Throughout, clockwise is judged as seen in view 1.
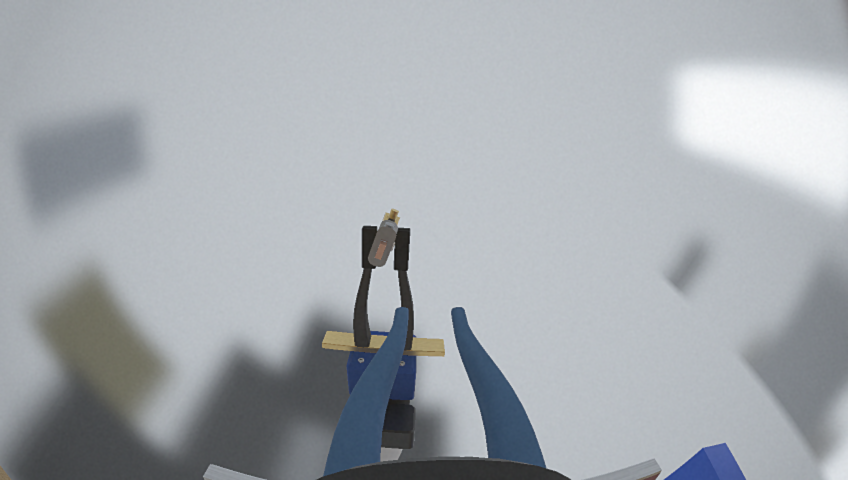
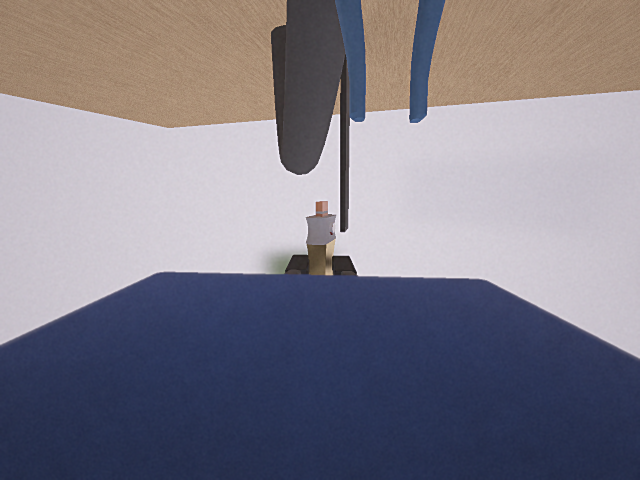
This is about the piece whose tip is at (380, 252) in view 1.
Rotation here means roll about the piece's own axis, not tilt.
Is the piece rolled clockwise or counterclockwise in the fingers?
clockwise
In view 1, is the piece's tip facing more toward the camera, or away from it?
toward
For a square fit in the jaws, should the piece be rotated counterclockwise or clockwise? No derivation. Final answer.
counterclockwise
